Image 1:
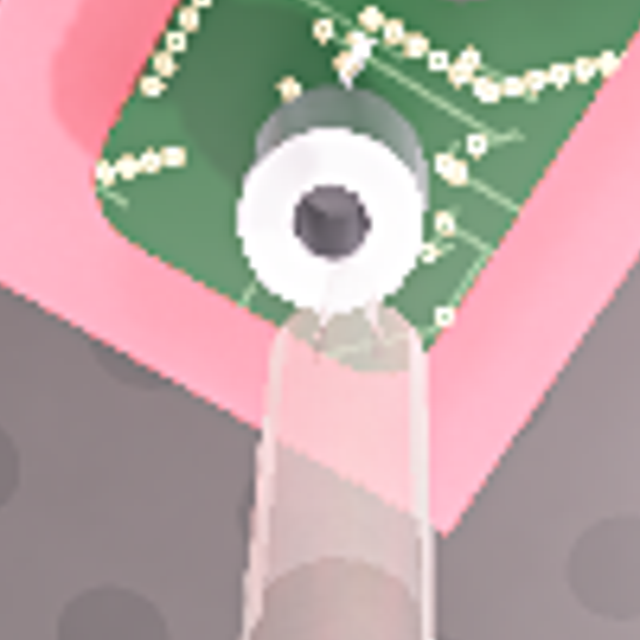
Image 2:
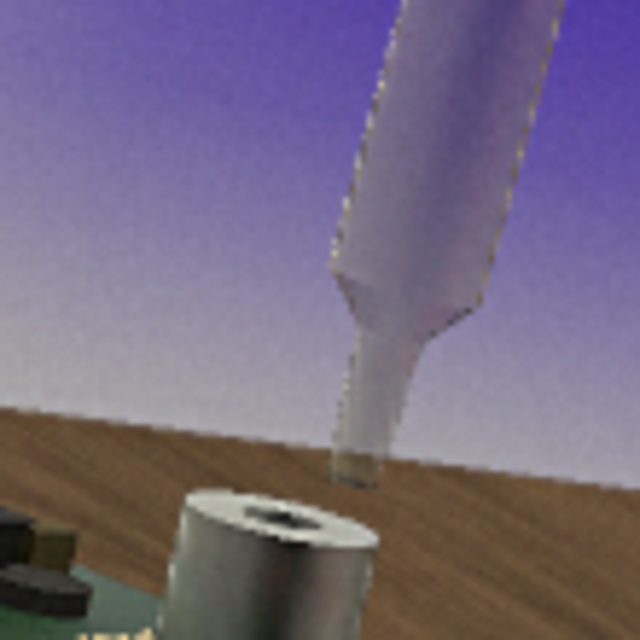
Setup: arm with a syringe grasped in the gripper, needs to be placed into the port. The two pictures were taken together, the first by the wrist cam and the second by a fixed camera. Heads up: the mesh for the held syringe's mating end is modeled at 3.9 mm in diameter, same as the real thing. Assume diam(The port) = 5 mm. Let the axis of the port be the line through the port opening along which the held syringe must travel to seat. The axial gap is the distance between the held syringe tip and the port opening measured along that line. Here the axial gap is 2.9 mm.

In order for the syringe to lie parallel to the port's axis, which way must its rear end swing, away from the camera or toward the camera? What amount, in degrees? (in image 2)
1 degree toward
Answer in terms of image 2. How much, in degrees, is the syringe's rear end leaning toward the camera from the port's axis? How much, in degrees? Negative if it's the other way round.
-1
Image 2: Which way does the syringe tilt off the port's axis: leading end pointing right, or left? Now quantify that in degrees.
3 degrees left
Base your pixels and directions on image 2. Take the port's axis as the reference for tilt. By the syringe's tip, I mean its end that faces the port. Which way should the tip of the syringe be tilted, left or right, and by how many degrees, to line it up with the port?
Right, 3 degrees
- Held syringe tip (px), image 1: (350, 288)
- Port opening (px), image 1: (331, 222)
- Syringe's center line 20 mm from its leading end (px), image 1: (345, 426)
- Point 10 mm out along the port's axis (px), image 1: (324, 276)
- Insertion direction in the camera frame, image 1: [0.02, -0.54, 0.84]
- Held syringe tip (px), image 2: (350, 482)
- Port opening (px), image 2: (282, 518)
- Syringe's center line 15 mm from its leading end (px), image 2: (417, 241)
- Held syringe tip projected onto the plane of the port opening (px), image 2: (339, 529)
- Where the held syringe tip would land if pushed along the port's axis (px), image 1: (352, 272)
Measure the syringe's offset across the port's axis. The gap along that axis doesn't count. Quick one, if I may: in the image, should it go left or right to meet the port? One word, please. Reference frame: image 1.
left
